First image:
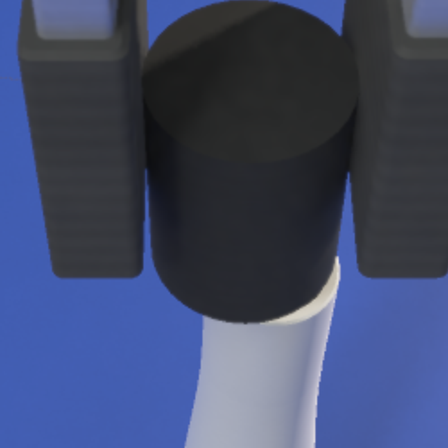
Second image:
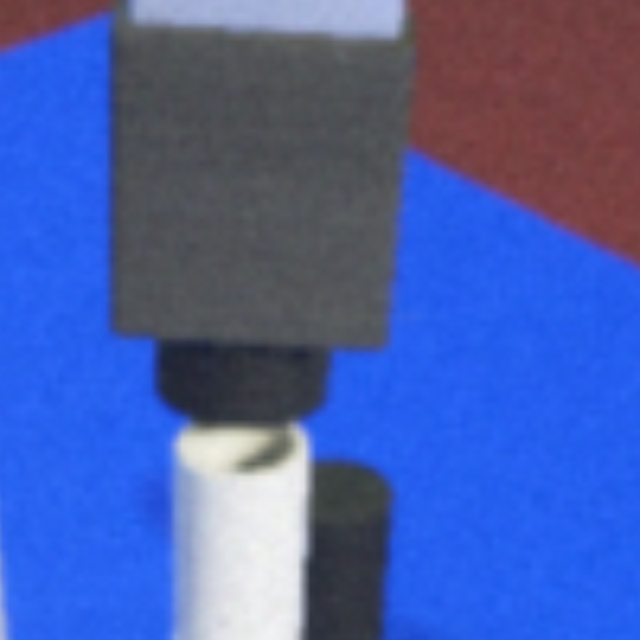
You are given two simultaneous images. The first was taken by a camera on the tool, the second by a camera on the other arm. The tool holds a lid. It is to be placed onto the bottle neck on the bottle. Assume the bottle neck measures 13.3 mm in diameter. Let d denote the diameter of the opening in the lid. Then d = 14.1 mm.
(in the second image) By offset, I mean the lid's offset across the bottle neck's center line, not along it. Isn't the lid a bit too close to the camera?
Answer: No
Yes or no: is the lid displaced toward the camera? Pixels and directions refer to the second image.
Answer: No
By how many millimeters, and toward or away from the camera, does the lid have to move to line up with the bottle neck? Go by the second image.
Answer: 3.2 mm toward the camera.
